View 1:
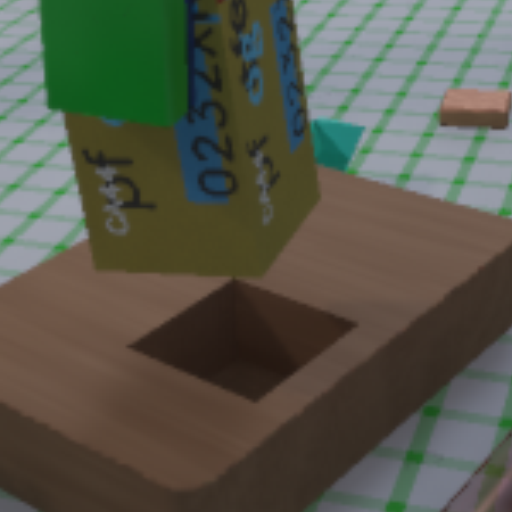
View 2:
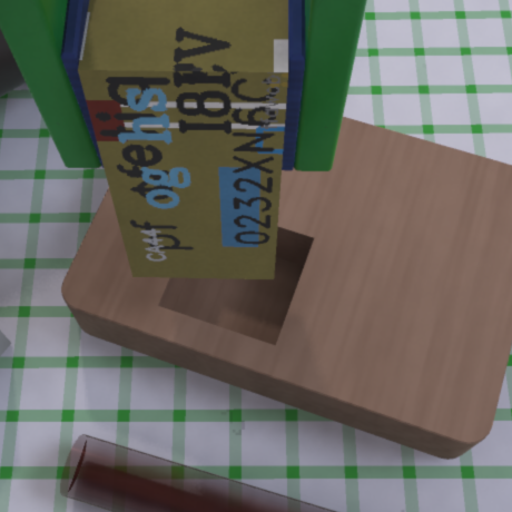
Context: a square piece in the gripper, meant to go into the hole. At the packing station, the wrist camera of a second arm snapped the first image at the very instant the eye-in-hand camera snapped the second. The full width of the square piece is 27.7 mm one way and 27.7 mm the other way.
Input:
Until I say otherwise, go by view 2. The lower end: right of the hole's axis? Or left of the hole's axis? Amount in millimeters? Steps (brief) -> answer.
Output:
Lower end at (206, 218), hole at (237, 271)
Gap along the axis ≈ 22.1 mm
Pushed straight in, it lands at (211, 263)
Its miss has a component of 25.6 px left
Scale that way ≈ 4.34 px/mm
Offset = 25.6 / 4.34 = 5.9 mm
So: 5.9 mm left
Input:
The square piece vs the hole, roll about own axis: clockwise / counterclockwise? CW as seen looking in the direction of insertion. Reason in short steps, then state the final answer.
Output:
Across its lower end, its midline runs from (138, 217) to (274, 220)
Matched to the hole, that would run from (144, 200) to (270, 238)
So it's rolled about 18° counterclockwise
So: counterclockwise
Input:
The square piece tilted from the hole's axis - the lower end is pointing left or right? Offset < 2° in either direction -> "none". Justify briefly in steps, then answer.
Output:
Lower end at (206, 218)
50 mm back along its center line: (191, 31)
If it were straight, that would be at (188, 57)
The difference has a component of 4.1 px right
At about 6.86 px/mm, that's 4.1 / 6.86 = 0.6 mm
Its rear end leans asin(0.6 / 50) = 1° that way, so its lower end points left
So: none
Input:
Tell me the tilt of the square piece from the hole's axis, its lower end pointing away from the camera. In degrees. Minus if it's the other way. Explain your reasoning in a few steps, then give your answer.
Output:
Lower end at (206, 218)
50 mm back along its center line: (191, 31)
If it were straight, that would be at (188, 57)
The difference has a component of 26.4 px farther from the camera
At about 5.48 px/mm, that's 26.4 / 5.48 = 4.8 mm
Its rear end leans asin(4.8 / 50) = 6° that way, so its lower end points closer to the camera
So: -6
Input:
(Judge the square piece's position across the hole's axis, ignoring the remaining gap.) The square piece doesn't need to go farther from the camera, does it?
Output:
No, it doesn't.
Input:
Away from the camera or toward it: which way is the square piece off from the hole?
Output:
away
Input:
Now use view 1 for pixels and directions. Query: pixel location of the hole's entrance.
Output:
(243, 335)
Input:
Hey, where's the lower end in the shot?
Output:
(211, 233)
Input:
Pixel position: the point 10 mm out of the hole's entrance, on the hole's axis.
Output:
(240, 283)
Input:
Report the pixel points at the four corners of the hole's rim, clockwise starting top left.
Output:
(126, 347), (233, 278), (360, 323), (255, 402)
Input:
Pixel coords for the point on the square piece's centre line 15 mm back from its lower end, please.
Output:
(196, 146)
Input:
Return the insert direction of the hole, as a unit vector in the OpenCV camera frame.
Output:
[0.06, 0.93, 0.37]
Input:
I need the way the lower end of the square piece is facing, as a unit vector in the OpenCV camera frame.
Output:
[0.15, 0.93, 0.33]
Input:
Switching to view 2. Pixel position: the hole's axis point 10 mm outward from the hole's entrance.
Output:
(236, 252)
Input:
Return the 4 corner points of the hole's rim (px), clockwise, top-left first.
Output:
(202, 202), (314, 237), (275, 345), (157, 305)
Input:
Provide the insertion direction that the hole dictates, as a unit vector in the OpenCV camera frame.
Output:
[0.02, 0.39, 0.92]
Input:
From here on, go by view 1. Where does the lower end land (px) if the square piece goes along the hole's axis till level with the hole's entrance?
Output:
(220, 352)
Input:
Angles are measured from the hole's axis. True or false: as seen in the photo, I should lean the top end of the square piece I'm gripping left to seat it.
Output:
False
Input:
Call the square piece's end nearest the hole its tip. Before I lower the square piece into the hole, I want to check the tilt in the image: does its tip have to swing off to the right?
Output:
No
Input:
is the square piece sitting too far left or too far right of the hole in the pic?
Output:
too far left
